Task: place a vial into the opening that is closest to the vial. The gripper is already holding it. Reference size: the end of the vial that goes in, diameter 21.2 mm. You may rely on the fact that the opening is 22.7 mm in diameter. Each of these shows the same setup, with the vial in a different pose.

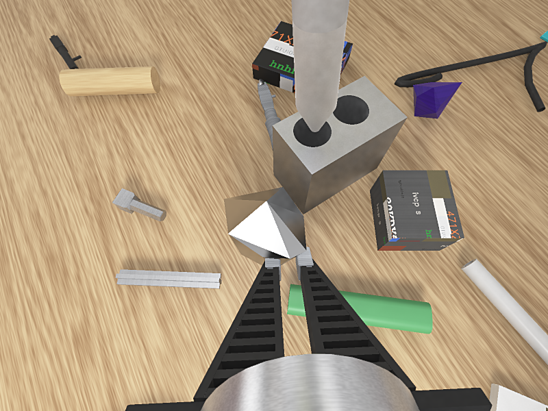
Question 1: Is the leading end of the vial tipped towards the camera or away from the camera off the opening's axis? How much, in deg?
3 deg towards

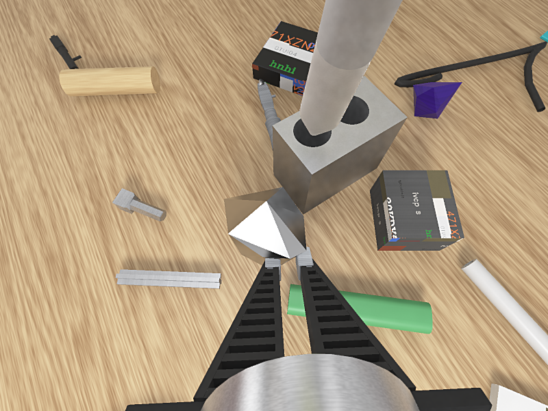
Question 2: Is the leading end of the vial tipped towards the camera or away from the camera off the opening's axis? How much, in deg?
8 deg away

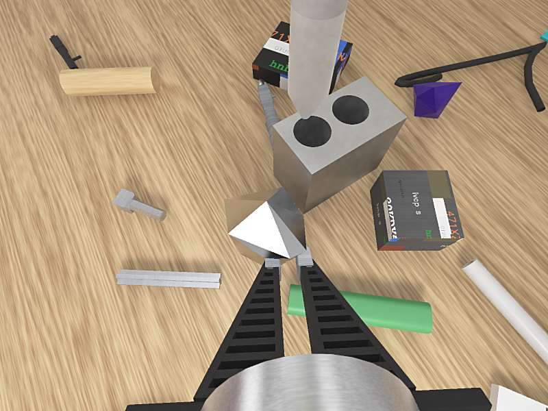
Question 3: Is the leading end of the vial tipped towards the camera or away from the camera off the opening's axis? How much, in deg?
0 deg

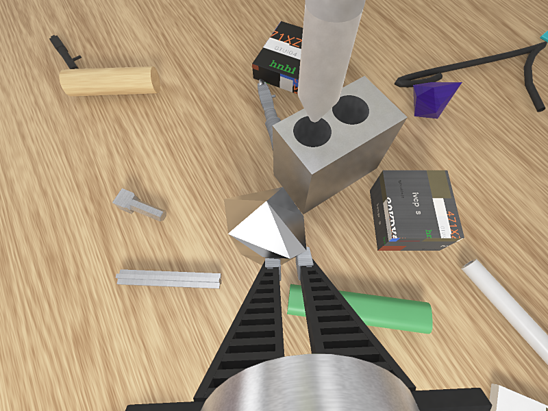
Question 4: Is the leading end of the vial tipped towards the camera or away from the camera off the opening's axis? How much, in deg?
0 deg

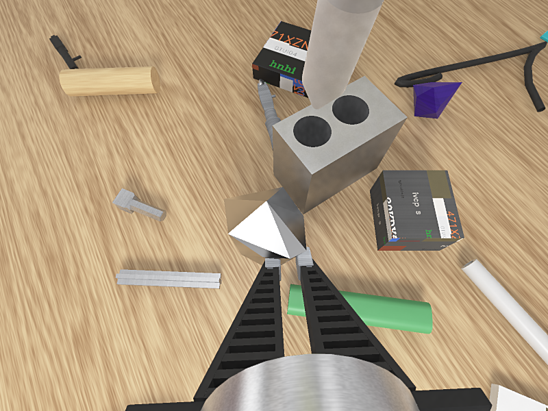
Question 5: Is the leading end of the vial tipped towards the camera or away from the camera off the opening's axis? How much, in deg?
7 deg away

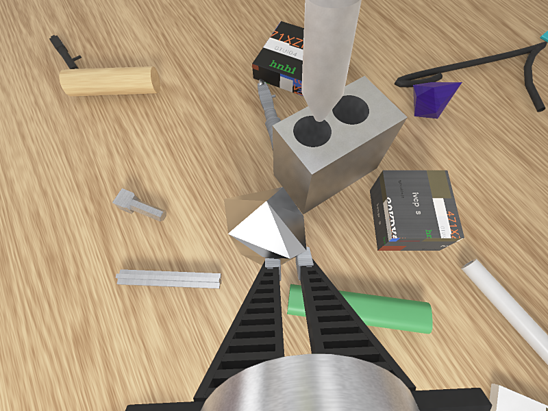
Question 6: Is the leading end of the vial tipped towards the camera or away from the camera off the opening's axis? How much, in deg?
5 deg towards

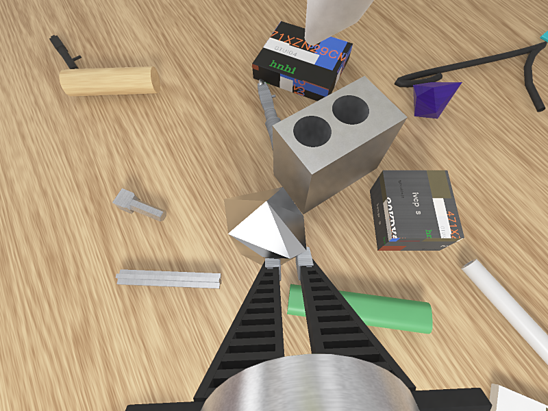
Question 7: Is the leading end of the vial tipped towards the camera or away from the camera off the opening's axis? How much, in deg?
5 deg away

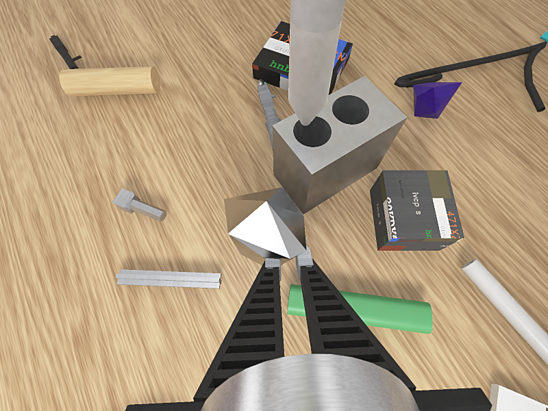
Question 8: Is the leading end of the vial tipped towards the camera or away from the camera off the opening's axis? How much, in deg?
2 deg towards
